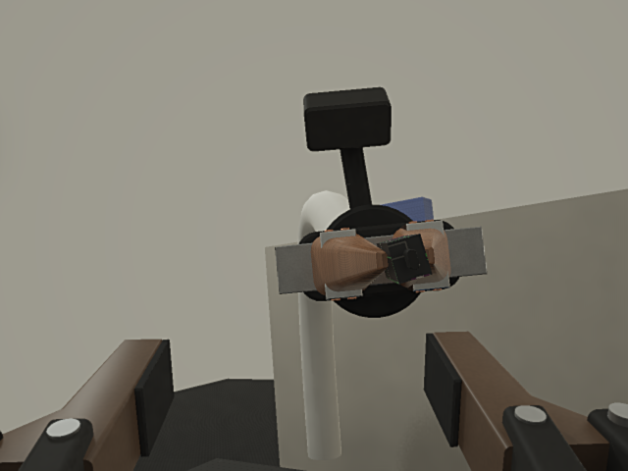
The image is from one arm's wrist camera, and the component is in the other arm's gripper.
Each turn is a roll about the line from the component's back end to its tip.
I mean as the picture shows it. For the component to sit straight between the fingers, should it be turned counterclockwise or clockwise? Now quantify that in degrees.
11 degrees clockwise
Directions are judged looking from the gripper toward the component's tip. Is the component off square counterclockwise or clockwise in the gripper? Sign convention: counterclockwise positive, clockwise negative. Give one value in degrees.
-11
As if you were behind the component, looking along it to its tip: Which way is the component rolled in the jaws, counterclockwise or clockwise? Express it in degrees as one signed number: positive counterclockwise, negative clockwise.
-11
